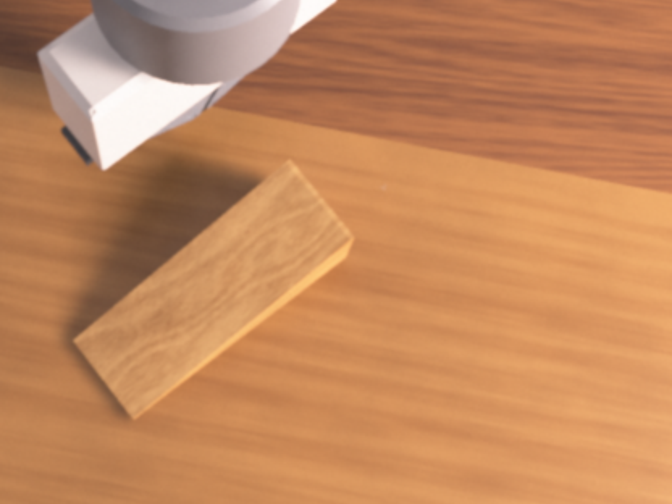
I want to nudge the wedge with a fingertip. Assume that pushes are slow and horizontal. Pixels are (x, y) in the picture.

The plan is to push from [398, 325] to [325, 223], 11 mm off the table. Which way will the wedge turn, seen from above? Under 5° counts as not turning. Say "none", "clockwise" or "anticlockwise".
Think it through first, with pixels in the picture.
In the picture, it goes mostly up.
The center of mass is at [240, 270].
The push's line passes right of the center of mass.
Pushing up, right of the center of mass, turns it counterclockwise.
Answer: anticlockwise
